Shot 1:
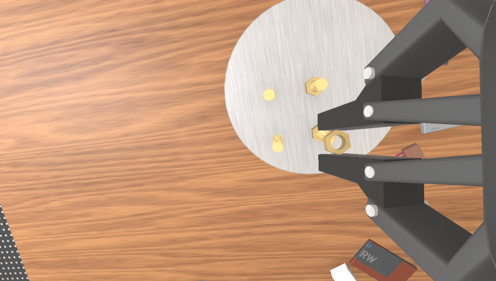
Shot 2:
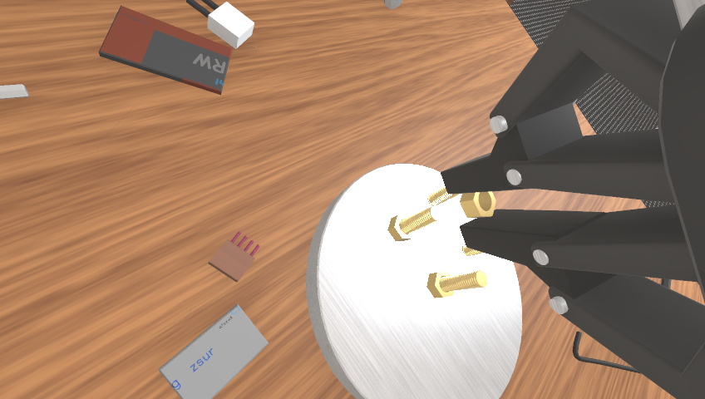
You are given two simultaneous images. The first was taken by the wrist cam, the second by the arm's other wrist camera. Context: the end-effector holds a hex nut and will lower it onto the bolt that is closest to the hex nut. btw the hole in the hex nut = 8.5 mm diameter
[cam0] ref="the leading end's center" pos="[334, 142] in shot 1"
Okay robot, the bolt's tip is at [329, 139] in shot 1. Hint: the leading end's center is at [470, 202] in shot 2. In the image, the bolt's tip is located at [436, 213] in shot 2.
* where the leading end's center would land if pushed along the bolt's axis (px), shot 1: [327, 136]
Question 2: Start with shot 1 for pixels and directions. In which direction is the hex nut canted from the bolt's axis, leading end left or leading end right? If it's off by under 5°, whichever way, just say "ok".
ok
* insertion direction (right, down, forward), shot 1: [0.12, -0.20, 0.97]
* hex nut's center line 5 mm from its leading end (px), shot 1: [337, 142]
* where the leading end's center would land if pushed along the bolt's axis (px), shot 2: [440, 215]
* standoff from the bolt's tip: 18.3 mm
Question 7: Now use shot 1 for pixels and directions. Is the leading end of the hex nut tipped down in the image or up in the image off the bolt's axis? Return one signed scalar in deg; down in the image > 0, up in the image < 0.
12
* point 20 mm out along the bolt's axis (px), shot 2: [470, 198]
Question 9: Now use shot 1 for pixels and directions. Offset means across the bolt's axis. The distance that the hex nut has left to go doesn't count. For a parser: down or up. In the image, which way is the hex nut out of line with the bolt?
up
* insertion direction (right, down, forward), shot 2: [-0.46, 0.33, 0.82]
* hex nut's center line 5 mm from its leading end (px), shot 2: [481, 201]
